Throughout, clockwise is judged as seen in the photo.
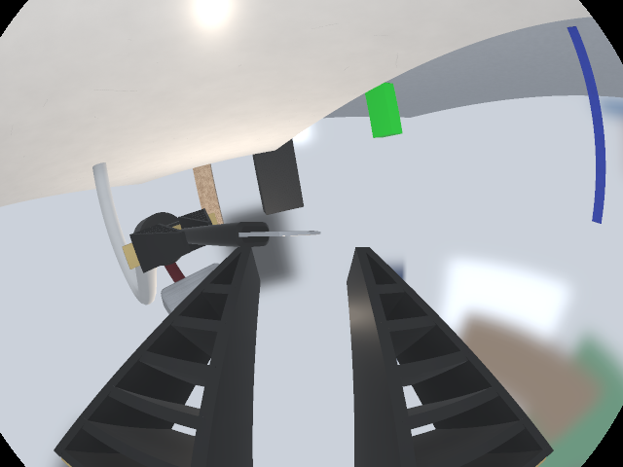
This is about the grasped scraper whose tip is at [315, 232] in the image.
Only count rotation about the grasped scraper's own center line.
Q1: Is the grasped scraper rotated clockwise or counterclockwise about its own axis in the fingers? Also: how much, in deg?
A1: clockwise, 18°
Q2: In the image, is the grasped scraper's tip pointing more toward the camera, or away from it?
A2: toward
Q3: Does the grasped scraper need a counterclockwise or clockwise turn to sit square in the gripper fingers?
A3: counterclockwise
